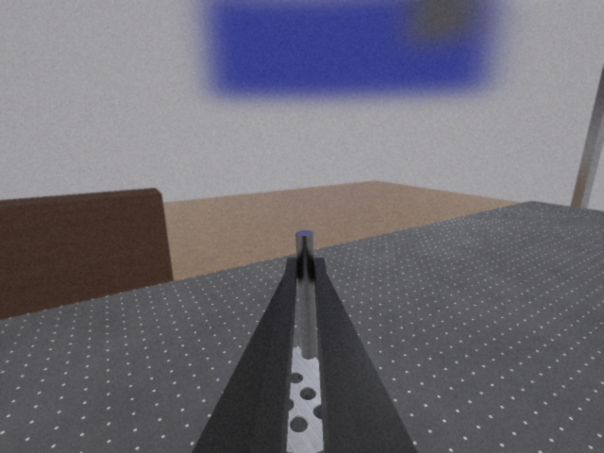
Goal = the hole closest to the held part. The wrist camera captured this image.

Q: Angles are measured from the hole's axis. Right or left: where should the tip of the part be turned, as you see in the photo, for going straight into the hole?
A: left

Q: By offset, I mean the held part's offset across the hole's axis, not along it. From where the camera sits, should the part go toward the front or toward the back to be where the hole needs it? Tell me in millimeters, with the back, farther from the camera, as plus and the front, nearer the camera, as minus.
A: +4.2 mm
